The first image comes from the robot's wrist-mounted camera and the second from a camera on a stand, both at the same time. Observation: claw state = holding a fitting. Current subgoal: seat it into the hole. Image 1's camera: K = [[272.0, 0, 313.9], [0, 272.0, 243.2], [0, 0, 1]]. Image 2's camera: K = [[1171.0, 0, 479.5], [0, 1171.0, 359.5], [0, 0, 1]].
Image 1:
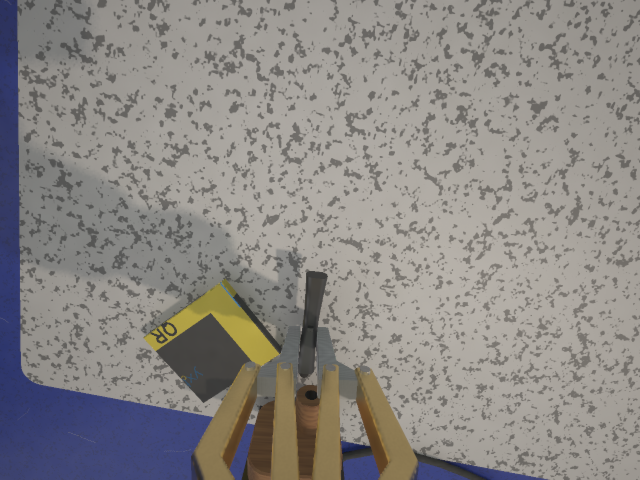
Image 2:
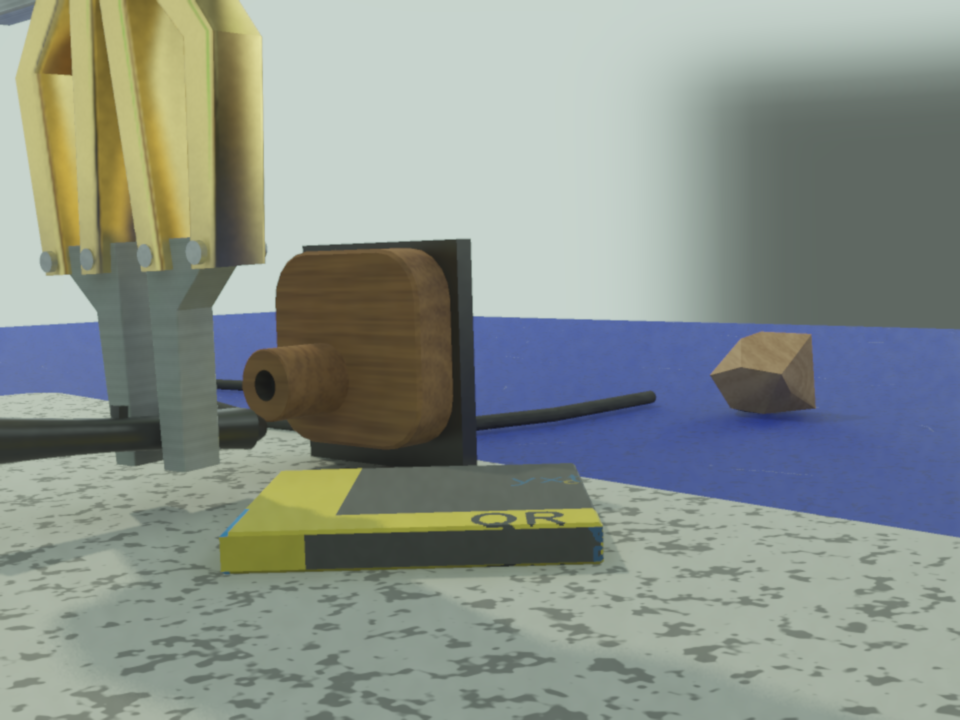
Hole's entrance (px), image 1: (311, 395)
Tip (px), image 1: (303, 375)
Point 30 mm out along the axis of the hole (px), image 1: (315, 347)
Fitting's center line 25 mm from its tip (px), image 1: (308, 339)
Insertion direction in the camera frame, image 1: [-0.07, 0.98, 0.21]
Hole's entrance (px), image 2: (264, 385)
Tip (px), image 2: (261, 427)
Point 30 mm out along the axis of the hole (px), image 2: (153, 399)
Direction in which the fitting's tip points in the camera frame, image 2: [0.67, 0.00, 0.74]
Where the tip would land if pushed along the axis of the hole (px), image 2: (281, 424)
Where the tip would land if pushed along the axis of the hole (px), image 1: (303, 383)
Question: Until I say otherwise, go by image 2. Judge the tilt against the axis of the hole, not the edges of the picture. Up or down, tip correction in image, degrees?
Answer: Up 5°
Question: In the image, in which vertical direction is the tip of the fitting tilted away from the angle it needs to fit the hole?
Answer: Down
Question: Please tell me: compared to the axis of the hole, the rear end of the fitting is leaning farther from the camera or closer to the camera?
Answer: Farther
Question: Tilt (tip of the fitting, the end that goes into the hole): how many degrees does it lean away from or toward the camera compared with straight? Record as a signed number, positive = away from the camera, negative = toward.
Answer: -2°
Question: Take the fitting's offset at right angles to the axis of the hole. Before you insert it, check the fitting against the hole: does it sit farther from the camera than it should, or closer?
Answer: Closer
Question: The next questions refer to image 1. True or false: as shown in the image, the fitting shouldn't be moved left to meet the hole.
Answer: True
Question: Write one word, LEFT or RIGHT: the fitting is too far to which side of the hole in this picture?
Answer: LEFT
